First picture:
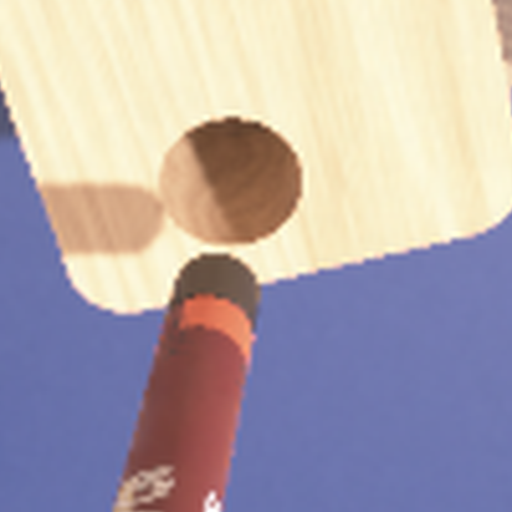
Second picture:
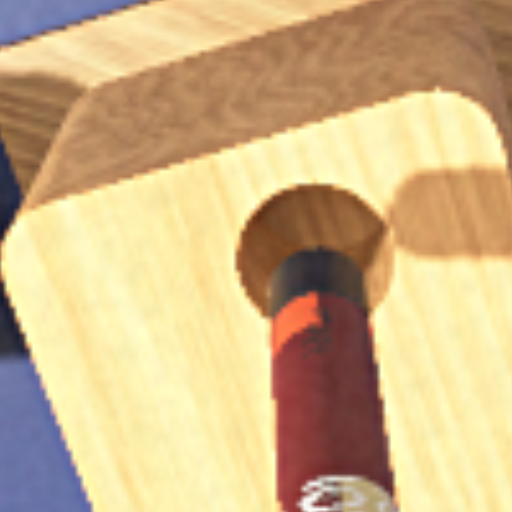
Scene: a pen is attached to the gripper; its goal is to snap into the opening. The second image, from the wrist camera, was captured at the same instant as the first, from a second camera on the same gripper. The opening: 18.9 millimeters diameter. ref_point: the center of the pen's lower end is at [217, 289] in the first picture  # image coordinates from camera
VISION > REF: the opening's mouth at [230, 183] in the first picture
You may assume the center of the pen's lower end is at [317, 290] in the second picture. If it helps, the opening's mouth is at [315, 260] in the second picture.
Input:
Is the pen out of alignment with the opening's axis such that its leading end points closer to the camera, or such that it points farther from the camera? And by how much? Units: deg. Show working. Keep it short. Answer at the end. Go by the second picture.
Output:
If it were straight, the pen would be seen about 20° from end-on
It's seen about 24° from end-on
Its tail end leans 24 - 20 = 4° farther from the camera, so its leading end points closer to the camera
Final answer: Closer, 4°

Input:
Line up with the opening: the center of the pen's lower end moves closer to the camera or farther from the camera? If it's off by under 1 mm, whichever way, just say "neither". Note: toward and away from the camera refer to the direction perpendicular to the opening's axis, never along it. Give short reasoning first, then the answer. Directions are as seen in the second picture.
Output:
The second picture: leading end at [317, 290], opening at [315, 260]
The first picture: leading end at [217, 289], opening at [230, 183]
Let g be the gap along the axis, d the offset away from the second picture's camera, and s the offset to the right in the second picture
s ≈ 0.5 mm
In the second picture it looks 3.1 mm out along the axis: 0.32 g + 0.95 d = 3.1
In the first picture it looks 12.9 mm out along the axis: 0.47 g - 0.88 d - 0.1 s = 12.9
Solving: g = 20.6 mm, d = -3.7 mm
Final answer: Farther

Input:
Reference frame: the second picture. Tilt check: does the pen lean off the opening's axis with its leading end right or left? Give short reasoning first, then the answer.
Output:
Leading end at [317, 290]
30 mm back along its center line: [329, 416]
If it were straight, that would be at [305, 393]
The difference has a component of 25.8 px right
At about 10.22 px/mm, that's 25.8 / 10.22 = 2.5 mm
Its tail end leans asin(2.5 / 30) = 5° that way, so its leading end points left
Final answer: Left
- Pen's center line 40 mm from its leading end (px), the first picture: [180, 453]
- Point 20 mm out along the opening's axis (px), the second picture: [308, 319]
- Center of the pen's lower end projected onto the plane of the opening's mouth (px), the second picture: [323, 231]
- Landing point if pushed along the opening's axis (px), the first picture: [221, 208]

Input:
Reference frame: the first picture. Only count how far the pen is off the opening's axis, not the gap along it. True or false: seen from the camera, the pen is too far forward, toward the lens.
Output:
False
